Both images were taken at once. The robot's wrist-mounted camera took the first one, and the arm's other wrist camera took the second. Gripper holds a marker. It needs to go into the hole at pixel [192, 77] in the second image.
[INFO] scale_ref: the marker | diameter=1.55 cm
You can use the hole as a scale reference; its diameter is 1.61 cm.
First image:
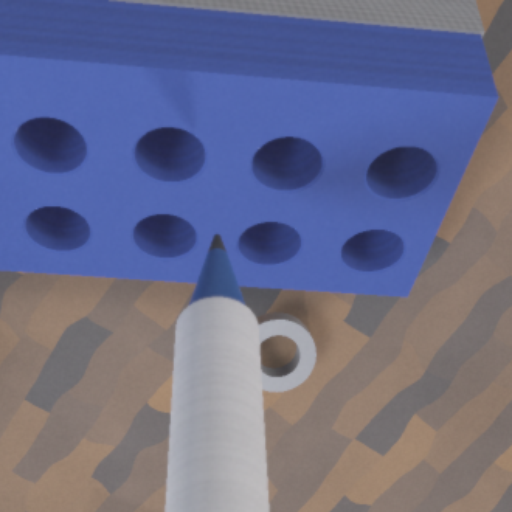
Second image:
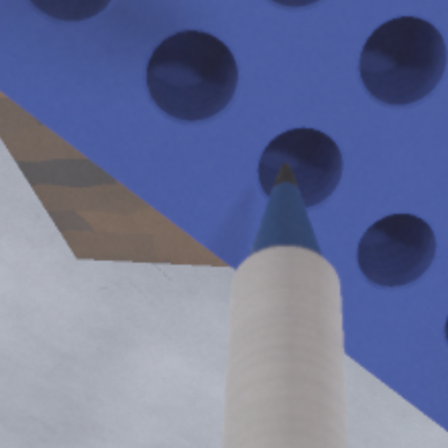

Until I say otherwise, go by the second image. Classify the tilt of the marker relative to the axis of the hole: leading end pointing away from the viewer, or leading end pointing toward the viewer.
Toward

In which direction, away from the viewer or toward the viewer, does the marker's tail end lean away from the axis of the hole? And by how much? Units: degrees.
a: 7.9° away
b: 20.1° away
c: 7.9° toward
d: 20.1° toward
a

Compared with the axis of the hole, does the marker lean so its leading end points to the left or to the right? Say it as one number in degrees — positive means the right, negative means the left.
11.5

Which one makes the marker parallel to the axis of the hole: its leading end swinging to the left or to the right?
Left

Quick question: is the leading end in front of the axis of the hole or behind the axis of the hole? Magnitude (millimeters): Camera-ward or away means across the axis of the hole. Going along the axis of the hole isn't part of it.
Behind, 12.4 mm

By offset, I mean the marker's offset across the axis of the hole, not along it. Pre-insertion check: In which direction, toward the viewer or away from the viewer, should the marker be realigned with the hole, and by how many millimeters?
Toward the viewer, 12.4 mm
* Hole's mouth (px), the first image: (287, 166)
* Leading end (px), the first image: (217, 236)
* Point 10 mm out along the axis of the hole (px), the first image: (288, 197)
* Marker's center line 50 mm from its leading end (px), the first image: (217, 398)
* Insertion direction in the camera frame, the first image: [0.00, -0.83, 0.55]
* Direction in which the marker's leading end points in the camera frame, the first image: [0.00, -0.67, 0.74]
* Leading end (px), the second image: (285, 167)
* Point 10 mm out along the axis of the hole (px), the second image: (197, 96)
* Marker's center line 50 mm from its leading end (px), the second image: (285, 379)
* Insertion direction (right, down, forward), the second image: [-0.15, -0.52, 0.84]
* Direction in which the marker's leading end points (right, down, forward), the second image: [0.00, -0.67, 0.74]
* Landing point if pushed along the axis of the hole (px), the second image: (267, 123)
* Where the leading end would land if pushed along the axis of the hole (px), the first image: (217, 169)

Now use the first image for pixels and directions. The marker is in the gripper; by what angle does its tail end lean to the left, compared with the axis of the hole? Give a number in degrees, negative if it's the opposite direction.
-1.0
